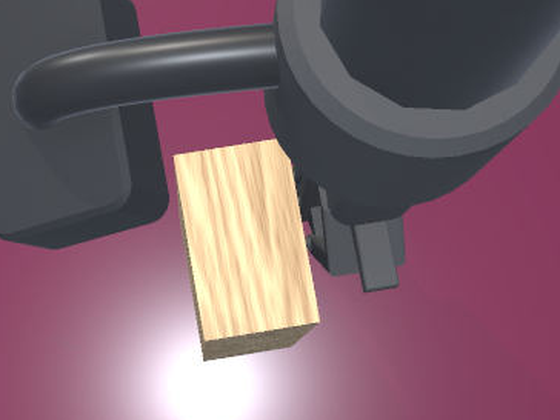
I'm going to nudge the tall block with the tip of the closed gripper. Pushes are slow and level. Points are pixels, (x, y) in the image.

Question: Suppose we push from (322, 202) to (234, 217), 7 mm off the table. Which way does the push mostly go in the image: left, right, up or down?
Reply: left

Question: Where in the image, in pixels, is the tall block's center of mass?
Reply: (239, 263)

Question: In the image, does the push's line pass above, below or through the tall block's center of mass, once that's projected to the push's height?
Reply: Above it

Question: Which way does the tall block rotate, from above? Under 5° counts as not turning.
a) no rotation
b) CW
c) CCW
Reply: c
